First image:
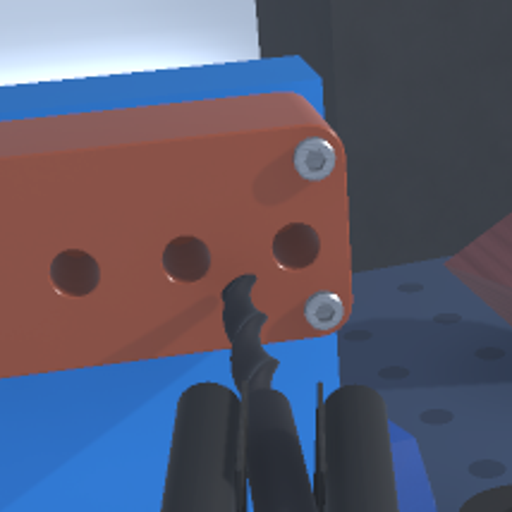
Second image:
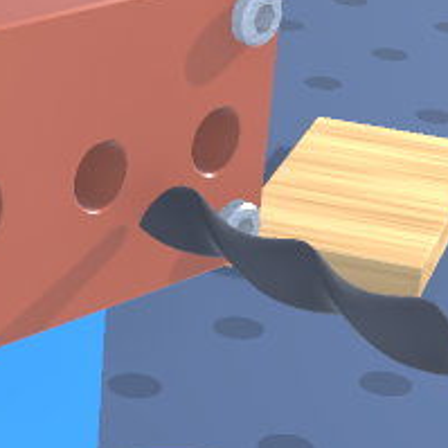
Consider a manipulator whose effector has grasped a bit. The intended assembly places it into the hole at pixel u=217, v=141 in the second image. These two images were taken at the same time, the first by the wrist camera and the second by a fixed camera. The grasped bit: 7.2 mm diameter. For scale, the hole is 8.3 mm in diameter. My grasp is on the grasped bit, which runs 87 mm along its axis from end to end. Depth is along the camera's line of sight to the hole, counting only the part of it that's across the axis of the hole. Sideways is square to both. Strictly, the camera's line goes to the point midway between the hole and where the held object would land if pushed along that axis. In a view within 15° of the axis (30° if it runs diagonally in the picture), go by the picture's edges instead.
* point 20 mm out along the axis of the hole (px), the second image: x=344, y=194

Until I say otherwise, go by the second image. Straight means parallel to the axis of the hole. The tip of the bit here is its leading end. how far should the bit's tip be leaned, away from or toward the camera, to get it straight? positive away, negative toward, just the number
-2°

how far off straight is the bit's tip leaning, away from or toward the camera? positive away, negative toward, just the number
+2°

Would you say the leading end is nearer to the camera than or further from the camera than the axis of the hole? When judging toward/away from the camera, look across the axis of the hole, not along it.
nearer

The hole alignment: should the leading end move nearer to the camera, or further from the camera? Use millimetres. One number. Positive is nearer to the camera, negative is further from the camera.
-6.9
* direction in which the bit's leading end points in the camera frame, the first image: [-0.12, -0.50, 0.86]
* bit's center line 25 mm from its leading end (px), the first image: x=250, y=343
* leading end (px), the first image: x=238, y=286
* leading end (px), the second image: x=161, y=207
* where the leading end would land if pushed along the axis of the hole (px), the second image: x=151, y=203

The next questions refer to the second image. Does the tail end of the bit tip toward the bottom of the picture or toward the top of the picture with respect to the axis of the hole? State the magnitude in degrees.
down, 1°

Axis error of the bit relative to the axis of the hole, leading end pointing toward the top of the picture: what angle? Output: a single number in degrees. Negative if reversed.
+1
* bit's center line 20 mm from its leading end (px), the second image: x=282, y=267
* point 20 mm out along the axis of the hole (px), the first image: x=316, y=286
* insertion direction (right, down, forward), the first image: [-0.16, -0.49, 0.86]
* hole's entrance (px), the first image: x=295, y=247
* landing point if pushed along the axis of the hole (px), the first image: x=237, y=283

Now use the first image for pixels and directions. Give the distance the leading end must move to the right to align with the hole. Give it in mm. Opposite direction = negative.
+11.7

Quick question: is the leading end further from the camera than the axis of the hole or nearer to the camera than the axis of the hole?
further
